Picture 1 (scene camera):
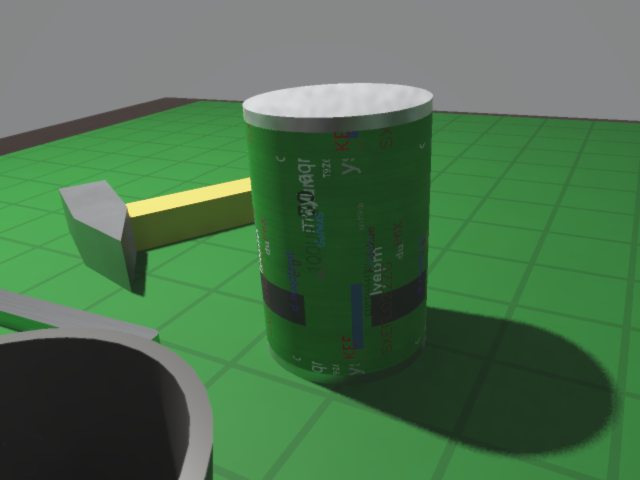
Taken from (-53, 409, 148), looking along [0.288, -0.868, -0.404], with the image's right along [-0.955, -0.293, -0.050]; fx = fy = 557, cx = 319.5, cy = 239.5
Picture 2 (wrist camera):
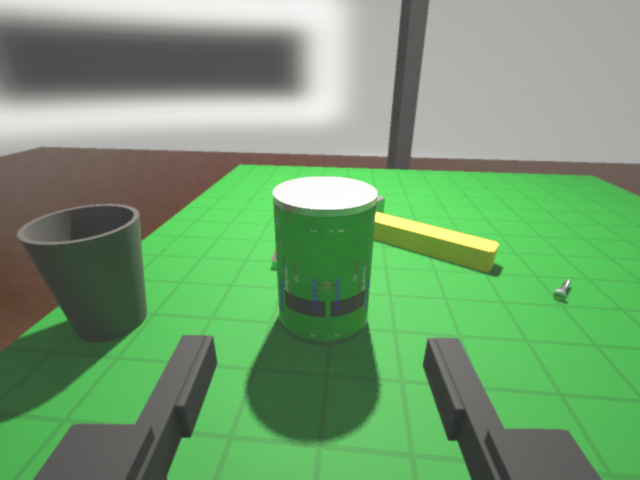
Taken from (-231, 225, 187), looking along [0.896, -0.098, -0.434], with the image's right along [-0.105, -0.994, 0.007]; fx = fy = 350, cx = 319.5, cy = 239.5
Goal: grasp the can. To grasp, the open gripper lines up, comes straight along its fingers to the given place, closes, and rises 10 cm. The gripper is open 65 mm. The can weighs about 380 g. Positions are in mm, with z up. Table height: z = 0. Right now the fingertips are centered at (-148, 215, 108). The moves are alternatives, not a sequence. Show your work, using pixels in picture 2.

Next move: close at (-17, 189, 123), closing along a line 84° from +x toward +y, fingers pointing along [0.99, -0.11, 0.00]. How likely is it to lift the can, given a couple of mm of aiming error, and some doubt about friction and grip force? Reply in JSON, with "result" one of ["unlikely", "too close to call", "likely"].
Open fingertips: (288, 182) and (391, 183)
Their height above the table: 123 mm
Way in: clear.
Between the pads: nothing. They close 7 mm to the side of it.
Answer: {"result": "unlikely"}

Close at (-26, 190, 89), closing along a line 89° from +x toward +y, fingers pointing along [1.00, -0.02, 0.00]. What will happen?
Open fingertips: (288, 237) and (387, 235)
Their height above the table: 89 mm
Way in: clear.
The fingers overlap it by 4 mm from their tips.
They meet a corner or a slope.
That's too steep for friction to hold.
Answer: It slips out as the fingers close.
